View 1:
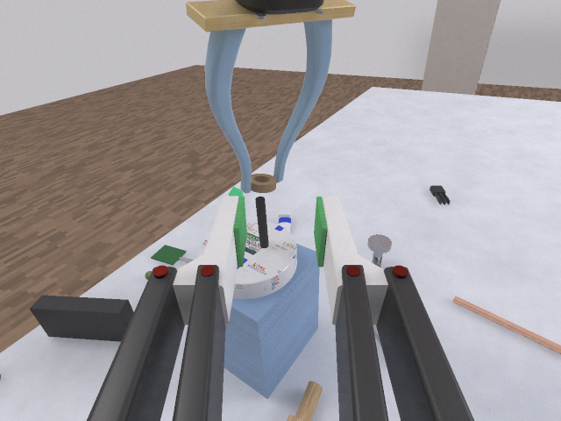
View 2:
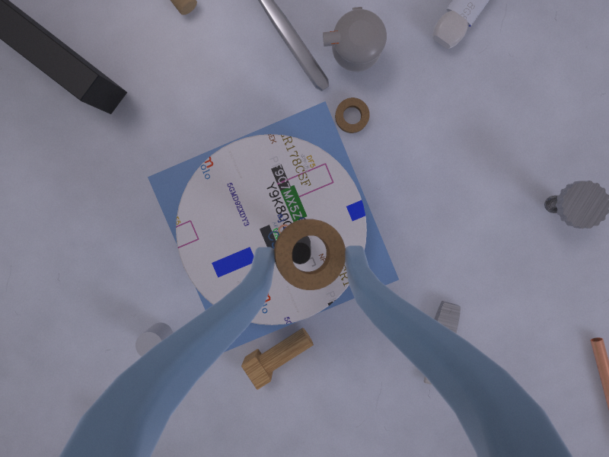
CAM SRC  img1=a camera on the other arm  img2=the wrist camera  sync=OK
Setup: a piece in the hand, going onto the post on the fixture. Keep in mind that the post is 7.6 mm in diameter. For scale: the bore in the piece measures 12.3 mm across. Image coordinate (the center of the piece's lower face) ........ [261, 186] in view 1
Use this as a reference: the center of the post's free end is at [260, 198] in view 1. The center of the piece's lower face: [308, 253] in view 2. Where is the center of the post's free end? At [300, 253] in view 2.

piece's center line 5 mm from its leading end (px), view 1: [261, 180]
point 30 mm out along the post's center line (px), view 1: [256, 164]
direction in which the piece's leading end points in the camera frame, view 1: [-0.08, 0.88, 0.48]
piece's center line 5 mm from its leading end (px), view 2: [310, 254]
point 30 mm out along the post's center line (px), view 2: [298, 263]
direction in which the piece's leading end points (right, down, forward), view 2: [-0.14, -0.05, 0.99]
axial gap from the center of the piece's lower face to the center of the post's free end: 9.4 mm
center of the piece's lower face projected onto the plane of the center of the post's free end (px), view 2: [308, 250]
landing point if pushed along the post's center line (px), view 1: [262, 197]

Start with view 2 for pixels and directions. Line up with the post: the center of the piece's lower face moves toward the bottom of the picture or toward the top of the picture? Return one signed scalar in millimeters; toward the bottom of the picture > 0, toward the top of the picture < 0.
1.1

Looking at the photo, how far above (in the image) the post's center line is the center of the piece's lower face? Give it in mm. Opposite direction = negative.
1.1

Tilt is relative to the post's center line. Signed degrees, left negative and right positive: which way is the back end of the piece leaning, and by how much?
+9°

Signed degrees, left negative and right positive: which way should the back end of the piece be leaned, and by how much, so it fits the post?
-9°

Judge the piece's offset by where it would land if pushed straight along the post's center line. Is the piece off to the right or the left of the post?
It's off to the right.

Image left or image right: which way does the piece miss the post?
Image right
